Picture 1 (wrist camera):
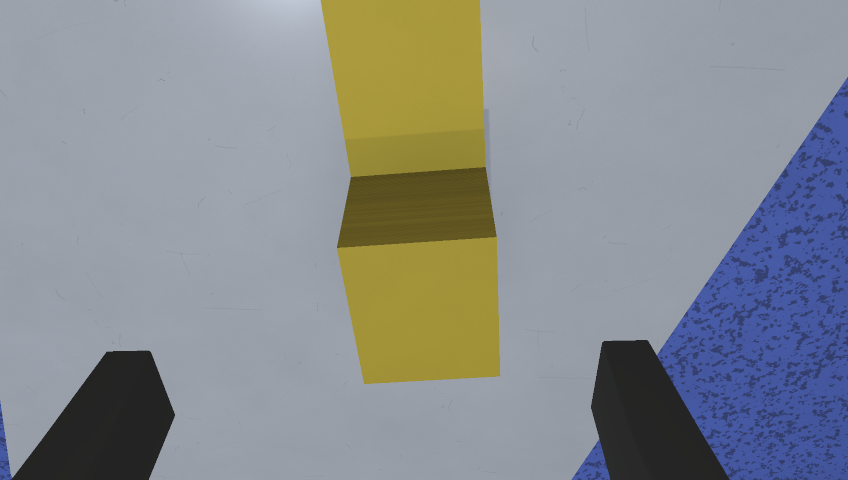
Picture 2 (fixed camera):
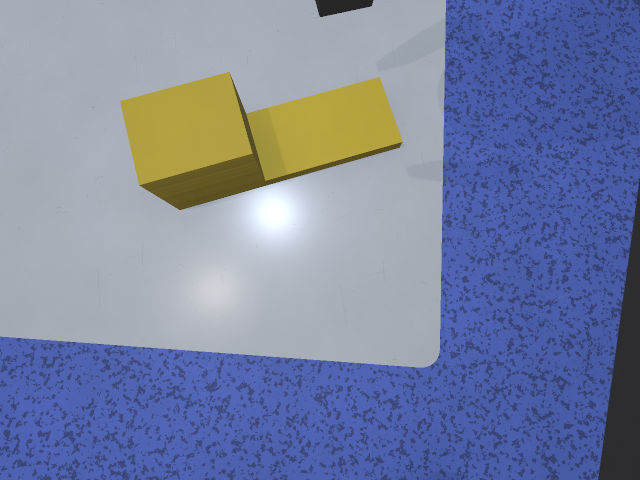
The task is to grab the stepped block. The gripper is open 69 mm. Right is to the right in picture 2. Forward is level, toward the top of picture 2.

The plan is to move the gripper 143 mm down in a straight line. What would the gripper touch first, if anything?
Nothing
